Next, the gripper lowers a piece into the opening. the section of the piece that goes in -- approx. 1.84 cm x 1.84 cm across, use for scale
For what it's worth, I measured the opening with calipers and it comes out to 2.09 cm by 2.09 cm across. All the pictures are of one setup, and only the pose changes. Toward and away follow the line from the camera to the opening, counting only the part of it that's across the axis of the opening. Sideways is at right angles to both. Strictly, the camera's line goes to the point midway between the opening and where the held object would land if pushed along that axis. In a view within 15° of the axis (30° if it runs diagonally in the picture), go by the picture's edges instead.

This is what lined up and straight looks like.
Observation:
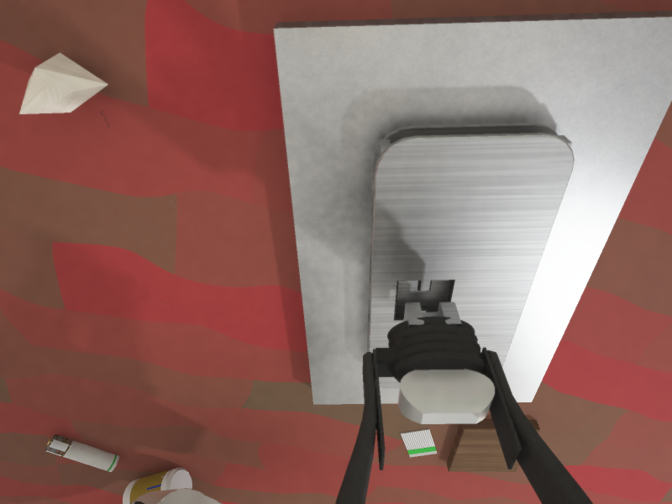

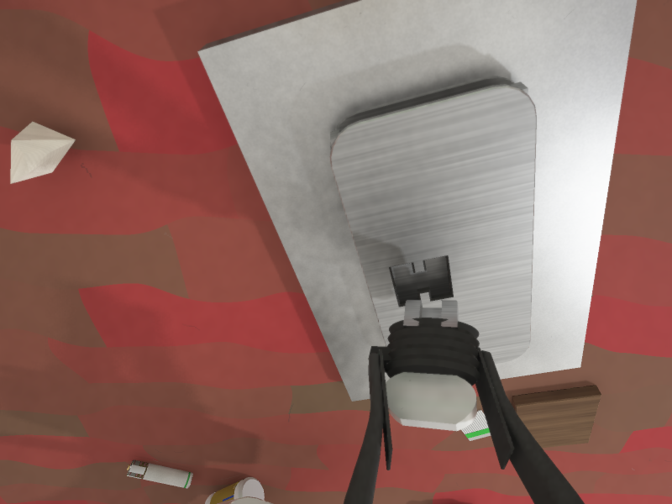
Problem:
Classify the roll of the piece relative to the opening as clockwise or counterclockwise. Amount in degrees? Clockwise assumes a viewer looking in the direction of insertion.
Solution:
1.1° clockwise
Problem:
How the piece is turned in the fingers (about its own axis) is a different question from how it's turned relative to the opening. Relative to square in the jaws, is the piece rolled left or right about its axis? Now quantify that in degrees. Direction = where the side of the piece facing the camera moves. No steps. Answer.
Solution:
13.7° left
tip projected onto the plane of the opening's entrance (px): (428, 292)
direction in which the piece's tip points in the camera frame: [0.19, -0.76, 0.63]

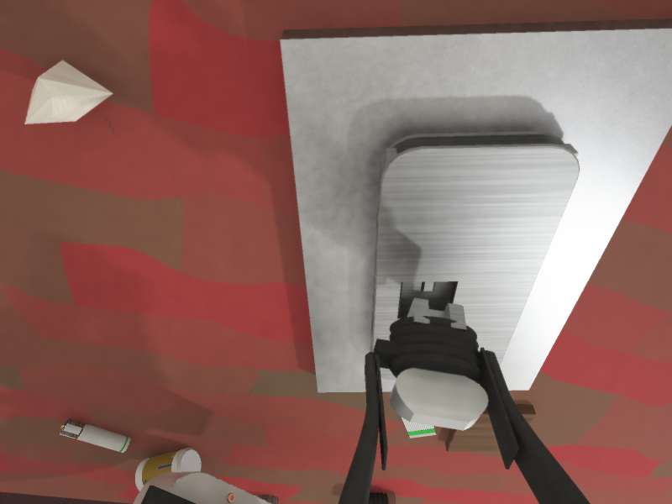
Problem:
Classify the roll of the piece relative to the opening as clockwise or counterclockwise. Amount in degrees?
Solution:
7.7° clockwise
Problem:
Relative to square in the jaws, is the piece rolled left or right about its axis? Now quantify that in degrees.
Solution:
7.6° right
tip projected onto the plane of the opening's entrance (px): (426, 292)
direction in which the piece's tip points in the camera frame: [0.11, -0.68, 0.72]

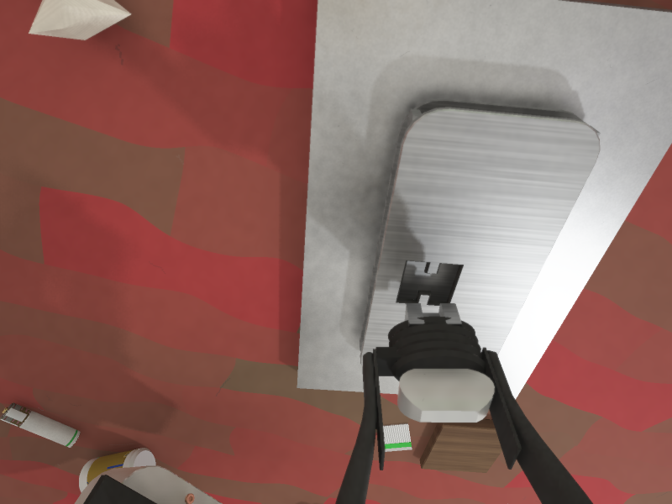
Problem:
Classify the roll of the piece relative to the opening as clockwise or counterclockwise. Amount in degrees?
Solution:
6.6° counterclockwise
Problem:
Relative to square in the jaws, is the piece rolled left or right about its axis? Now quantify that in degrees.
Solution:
0.0°
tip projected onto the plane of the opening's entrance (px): (423, 299)
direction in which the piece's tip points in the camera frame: [0.03, -0.58, 0.82]

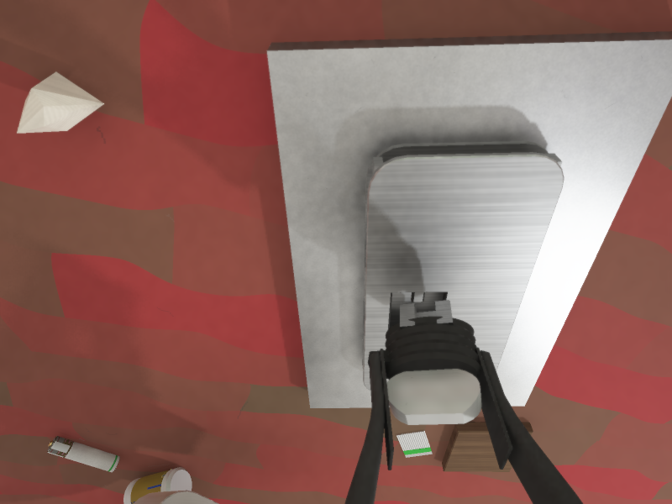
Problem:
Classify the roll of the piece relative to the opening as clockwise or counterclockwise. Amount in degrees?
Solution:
13.4° counterclockwise
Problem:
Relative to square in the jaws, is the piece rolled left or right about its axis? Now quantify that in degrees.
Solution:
13.4° left
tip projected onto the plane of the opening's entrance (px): (423, 301)
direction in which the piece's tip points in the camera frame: [0.12, -0.63, 0.77]

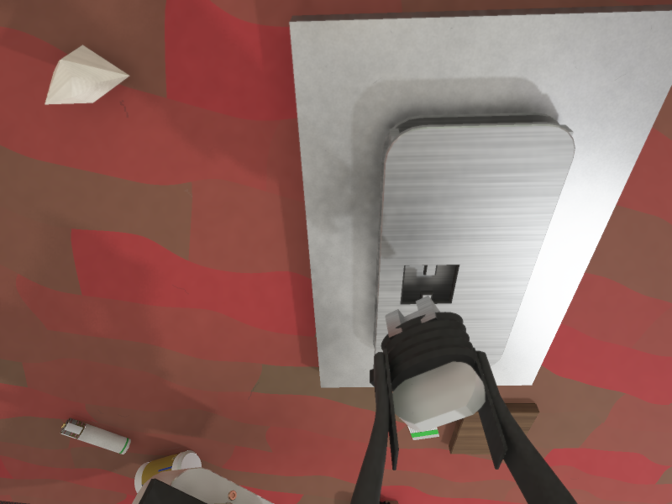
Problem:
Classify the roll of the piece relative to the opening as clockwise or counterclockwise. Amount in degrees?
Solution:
31.0° counterclockwise
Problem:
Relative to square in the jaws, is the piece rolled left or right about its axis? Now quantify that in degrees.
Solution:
31.0° left
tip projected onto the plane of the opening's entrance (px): (410, 285)
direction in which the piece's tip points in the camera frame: [-0.05, -0.62, 0.78]

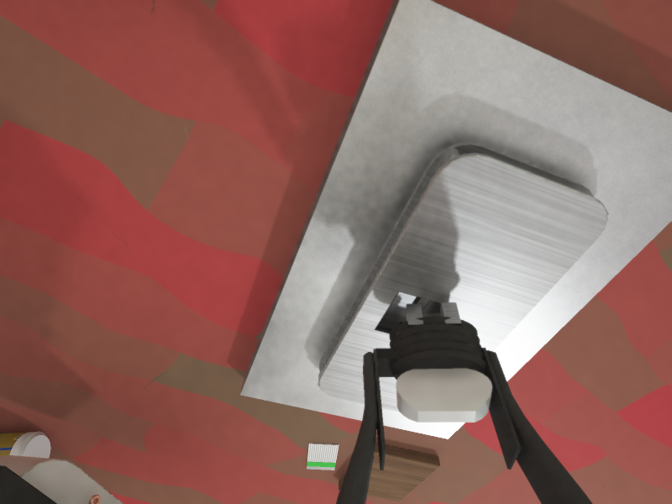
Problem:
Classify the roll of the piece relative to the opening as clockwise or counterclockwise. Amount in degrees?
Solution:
27.1° counterclockwise
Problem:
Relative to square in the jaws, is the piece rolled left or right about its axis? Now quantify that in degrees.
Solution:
4.8° left
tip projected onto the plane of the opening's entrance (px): (429, 315)
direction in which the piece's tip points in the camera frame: [0.07, -0.58, 0.81]

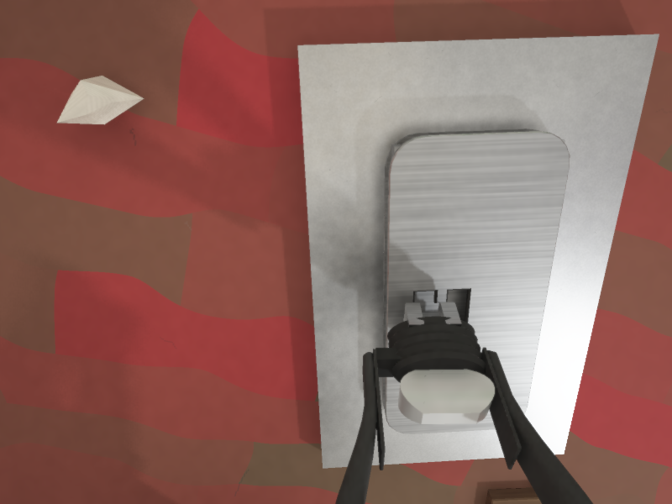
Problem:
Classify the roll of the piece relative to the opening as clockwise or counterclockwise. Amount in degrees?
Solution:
0.0°
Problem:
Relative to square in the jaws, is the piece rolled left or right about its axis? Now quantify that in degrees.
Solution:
0.0°
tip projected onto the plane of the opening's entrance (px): (425, 314)
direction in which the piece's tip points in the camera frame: [0.00, -0.61, 0.79]
